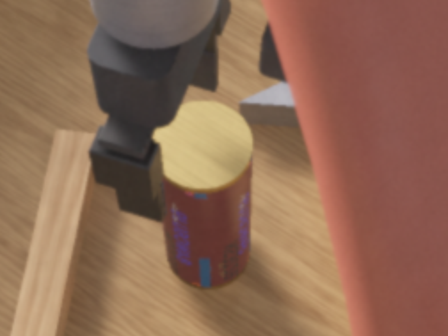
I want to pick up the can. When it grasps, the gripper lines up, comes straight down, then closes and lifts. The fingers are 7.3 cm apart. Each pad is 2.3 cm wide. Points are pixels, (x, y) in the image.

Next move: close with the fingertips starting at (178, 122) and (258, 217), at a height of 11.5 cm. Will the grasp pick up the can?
Yes
